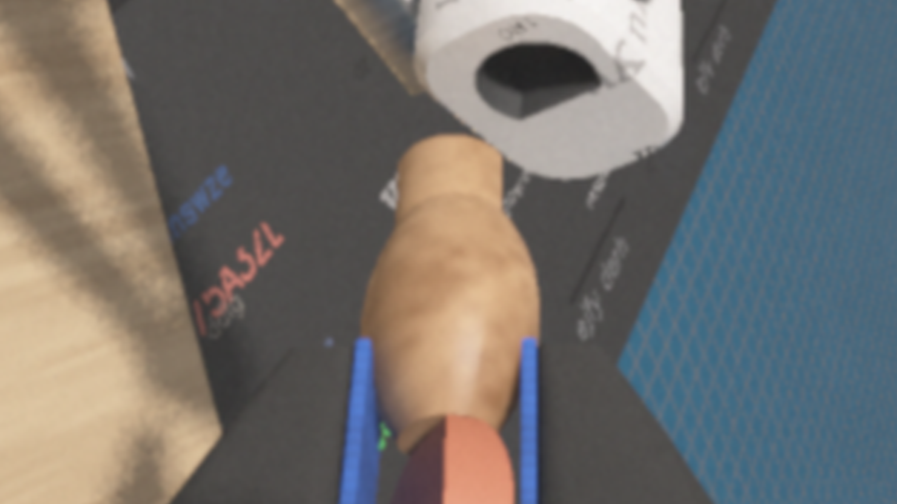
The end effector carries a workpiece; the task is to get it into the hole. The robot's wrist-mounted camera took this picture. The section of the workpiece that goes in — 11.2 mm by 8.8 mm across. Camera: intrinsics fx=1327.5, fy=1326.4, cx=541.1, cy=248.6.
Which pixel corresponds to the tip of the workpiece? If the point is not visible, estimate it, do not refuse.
[453, 168]
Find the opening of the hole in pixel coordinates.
[537, 83]
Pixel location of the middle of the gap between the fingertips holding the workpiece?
[449, 374]
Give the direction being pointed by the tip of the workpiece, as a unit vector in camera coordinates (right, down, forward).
[-0.02, -0.82, 0.57]
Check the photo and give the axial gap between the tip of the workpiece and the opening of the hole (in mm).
5.9 mm
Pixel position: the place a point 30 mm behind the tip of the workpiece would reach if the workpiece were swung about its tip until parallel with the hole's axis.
[429, 441]
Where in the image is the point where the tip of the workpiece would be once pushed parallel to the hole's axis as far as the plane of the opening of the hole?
[457, 122]
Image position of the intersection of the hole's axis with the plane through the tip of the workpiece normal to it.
[535, 131]
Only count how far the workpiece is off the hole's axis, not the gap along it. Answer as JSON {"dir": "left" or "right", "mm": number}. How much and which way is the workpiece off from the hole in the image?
{"dir": "left", "mm": 7.8}
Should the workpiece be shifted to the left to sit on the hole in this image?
No
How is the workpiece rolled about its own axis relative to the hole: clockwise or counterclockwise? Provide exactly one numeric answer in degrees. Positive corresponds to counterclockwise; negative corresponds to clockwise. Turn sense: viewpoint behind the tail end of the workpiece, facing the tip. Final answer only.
29
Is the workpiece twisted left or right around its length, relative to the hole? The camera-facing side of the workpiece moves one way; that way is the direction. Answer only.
Left
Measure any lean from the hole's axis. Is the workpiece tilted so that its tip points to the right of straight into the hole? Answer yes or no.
no
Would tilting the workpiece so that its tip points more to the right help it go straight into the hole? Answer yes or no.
yes
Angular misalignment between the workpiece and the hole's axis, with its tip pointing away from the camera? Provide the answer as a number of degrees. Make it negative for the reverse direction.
2
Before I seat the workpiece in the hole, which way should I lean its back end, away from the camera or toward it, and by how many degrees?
Away from the camera, by 2 degrees.
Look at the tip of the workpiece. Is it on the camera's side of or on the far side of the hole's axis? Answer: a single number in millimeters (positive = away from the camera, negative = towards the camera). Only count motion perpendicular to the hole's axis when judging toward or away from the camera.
7.3
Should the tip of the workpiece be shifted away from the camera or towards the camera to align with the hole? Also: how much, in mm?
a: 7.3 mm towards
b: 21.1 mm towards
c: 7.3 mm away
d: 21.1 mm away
a
